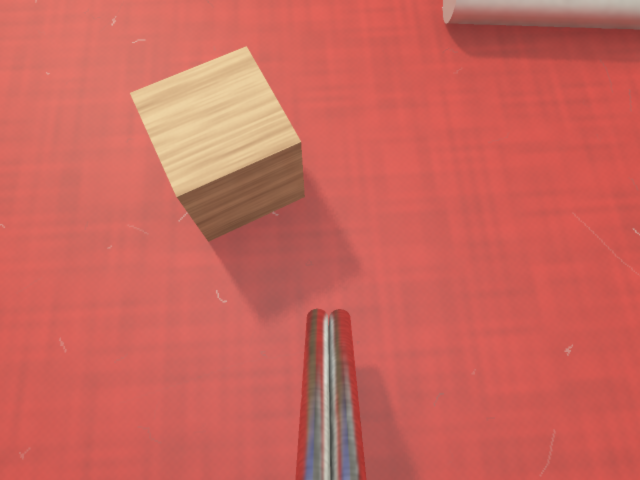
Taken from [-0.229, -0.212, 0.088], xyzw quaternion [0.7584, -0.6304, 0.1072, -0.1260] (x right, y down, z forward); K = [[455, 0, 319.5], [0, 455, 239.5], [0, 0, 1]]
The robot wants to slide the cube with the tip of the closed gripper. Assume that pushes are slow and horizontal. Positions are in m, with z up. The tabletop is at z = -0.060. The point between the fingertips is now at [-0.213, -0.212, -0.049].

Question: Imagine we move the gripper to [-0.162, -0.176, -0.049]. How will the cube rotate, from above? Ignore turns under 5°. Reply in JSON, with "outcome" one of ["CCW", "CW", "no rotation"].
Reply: {"outcome": "CCW"}
